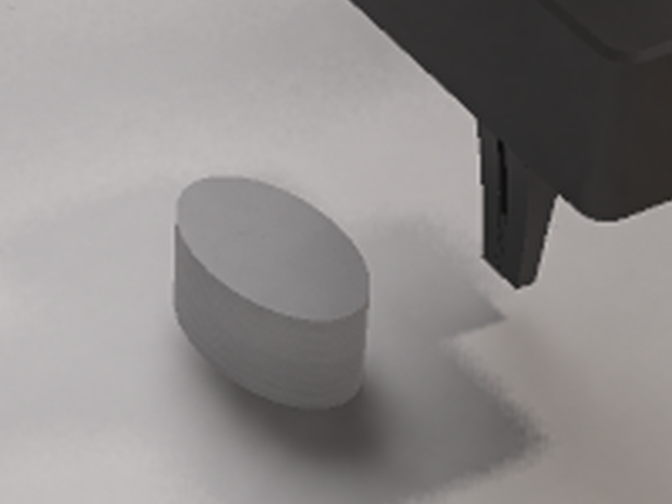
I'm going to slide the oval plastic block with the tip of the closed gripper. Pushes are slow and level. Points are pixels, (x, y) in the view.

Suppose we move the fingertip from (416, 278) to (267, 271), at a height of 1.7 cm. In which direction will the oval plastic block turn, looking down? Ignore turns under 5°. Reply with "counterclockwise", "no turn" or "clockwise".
counterclockwise
